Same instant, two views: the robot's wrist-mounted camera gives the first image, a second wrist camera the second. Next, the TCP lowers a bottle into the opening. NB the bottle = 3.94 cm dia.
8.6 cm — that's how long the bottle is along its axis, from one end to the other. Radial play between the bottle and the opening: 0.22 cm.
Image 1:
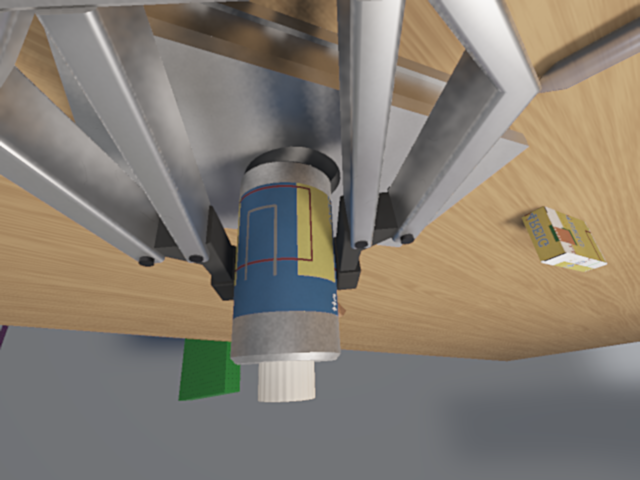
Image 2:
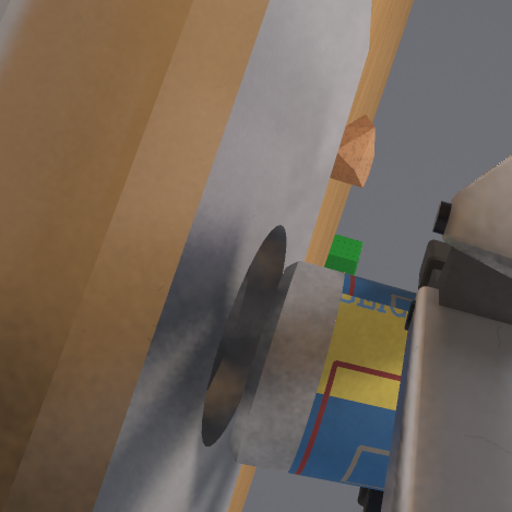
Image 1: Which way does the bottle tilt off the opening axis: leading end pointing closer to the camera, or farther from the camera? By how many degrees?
6° closer
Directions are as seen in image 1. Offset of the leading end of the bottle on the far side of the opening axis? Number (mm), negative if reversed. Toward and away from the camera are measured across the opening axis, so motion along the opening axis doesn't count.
-2.0
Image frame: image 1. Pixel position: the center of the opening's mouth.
(293, 180)
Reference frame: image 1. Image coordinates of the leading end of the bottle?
(286, 184)
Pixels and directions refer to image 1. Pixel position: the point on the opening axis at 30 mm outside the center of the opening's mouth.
(296, 239)
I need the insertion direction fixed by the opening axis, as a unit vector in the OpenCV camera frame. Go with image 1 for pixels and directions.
[-0.08, -0.88, 0.46]
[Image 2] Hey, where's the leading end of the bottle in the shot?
(259, 353)
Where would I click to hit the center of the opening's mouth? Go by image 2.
(250, 331)
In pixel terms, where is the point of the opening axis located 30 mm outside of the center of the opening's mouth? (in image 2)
(396, 368)
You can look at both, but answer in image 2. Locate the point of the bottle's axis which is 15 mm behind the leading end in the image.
(334, 371)
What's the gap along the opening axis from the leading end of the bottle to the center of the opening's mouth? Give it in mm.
3.2 mm
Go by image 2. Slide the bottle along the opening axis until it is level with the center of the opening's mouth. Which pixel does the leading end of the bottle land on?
(243, 349)
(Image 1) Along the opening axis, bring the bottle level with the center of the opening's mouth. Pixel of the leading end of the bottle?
(285, 178)
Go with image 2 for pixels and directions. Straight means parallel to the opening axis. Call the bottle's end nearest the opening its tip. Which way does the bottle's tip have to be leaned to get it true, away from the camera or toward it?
Away
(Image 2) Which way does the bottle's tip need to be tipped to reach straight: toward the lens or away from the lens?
Away from the lens, by 6°.
